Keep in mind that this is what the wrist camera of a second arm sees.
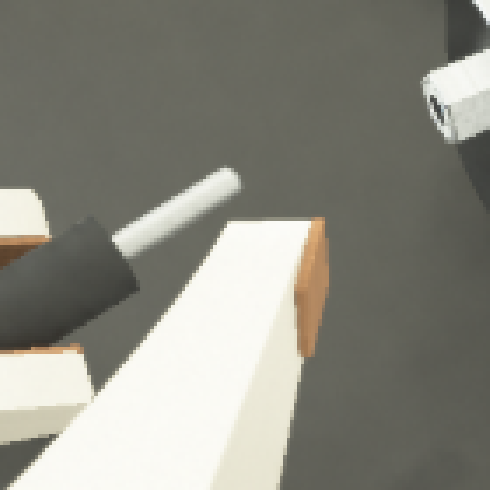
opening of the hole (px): [438, 110]
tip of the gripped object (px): [236, 178]
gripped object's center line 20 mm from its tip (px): [99, 262]
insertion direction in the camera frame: [0.88, -0.40, 0.25]
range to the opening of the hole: 21.4 cm
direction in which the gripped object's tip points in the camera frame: [0.77, -0.53, 0.36]
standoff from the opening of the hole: 26.7 mm
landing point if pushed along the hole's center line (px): [426, 99]
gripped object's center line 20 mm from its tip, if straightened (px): [85, 240]
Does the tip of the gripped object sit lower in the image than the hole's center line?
no
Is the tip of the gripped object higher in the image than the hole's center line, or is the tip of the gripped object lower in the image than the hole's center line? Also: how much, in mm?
1.8 mm higher
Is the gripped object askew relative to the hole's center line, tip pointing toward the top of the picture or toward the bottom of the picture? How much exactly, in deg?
8.9 degrees up
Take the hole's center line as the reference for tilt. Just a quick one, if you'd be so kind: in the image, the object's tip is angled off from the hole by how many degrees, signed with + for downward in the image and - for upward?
-8.9°
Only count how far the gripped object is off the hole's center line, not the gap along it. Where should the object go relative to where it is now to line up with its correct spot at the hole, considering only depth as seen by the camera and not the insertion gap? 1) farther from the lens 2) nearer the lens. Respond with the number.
2
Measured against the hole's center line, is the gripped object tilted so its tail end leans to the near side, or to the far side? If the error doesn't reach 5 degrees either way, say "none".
near side
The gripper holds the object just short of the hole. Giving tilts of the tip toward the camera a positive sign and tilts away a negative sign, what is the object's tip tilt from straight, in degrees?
-8.1°
